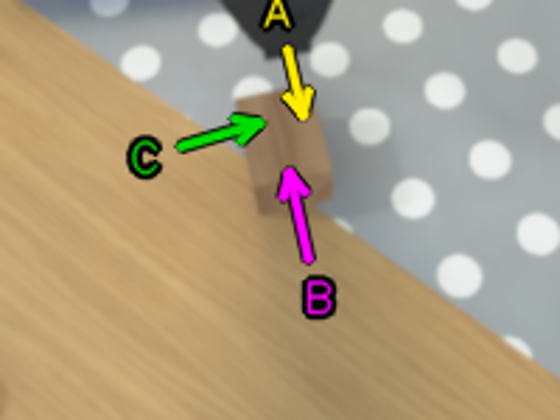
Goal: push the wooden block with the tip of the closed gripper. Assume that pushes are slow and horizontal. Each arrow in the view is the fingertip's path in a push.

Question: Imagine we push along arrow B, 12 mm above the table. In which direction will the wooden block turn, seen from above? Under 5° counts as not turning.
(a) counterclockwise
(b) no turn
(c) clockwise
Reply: b

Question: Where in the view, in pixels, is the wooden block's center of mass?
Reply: [284, 150]

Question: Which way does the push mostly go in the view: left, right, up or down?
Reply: up

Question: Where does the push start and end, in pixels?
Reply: From [308, 259] to [289, 172]
